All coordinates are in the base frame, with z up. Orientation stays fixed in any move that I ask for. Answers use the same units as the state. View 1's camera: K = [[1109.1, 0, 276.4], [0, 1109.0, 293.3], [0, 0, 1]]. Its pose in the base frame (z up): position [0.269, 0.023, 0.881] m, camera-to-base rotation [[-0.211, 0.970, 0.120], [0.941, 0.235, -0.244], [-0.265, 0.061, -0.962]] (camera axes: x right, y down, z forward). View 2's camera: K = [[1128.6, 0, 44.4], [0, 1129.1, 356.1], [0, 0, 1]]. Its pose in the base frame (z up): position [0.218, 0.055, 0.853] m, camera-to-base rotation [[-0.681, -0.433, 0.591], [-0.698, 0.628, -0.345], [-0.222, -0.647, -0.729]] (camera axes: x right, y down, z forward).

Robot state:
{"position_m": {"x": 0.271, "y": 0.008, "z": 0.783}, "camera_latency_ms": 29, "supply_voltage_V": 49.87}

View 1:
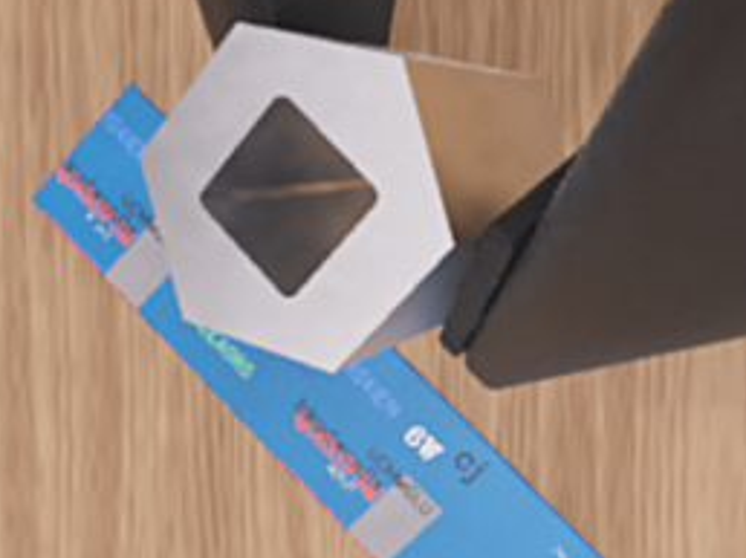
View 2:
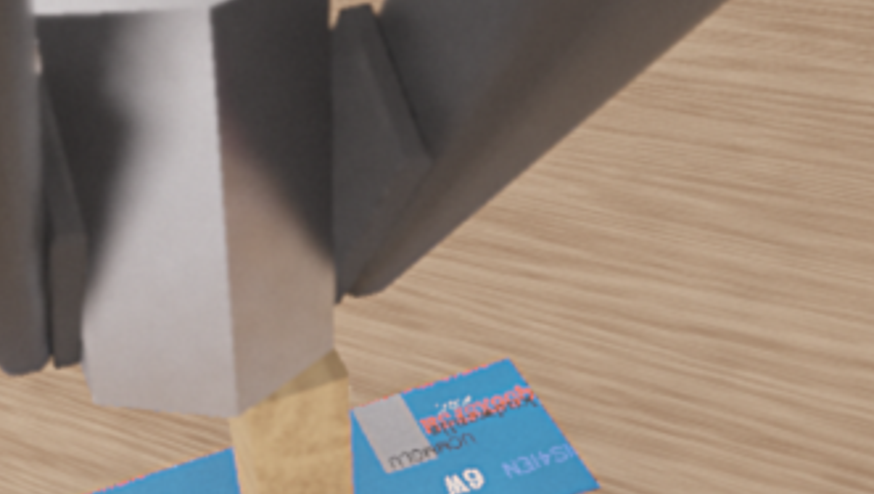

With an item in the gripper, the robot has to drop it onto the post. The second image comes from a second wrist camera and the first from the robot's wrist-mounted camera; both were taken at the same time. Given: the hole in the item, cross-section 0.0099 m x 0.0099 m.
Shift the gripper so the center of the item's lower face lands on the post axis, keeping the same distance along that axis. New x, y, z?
{"x": 0.267, "y": 0.002, "z": 0.783}
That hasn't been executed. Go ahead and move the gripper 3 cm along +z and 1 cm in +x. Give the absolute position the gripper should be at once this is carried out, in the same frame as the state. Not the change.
{"x": 0.281, "y": 0.008, "z": 0.813}
